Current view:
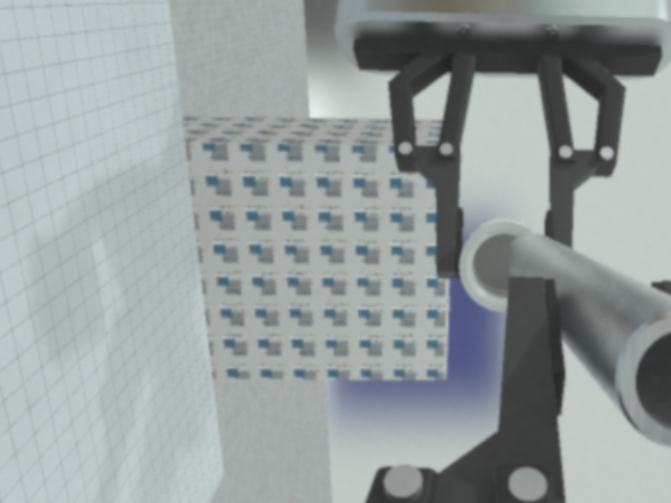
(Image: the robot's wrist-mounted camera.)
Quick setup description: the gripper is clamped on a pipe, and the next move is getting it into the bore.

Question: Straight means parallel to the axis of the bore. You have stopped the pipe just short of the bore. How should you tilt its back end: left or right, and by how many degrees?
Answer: Left, 5°

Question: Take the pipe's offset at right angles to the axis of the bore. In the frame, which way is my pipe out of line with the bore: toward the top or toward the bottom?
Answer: top

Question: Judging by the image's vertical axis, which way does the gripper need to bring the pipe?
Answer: Down

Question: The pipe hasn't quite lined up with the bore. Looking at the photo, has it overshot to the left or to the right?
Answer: It has overshot to the right.
